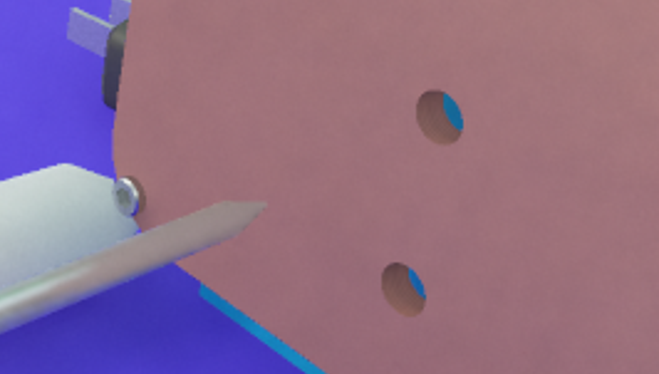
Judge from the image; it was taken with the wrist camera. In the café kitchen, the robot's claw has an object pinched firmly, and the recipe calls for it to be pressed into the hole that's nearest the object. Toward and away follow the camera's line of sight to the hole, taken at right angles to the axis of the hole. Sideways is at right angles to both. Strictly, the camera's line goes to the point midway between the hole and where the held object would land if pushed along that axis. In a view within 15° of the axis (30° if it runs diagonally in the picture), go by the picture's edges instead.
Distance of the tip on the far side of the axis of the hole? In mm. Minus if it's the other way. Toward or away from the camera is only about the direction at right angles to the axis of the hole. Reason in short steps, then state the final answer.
Tip at (265, 204), hole at (439, 117)
Gap along the axis ≈ 26.8 mm
Pushed straight in, it lands at (434, 136)
Its miss has a component of 11.8 px away from the camera
Scale that way ≈ 7.41 px/mm
Offset = 11.8 / 7.41 = 1.6 mm
Answer: 1.6
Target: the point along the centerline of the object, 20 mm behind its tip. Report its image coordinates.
(108, 267)
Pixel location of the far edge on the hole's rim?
(418, 125)
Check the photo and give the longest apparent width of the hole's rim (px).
58
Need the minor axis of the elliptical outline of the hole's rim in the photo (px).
44
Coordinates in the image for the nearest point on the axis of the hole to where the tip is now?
(269, 183)
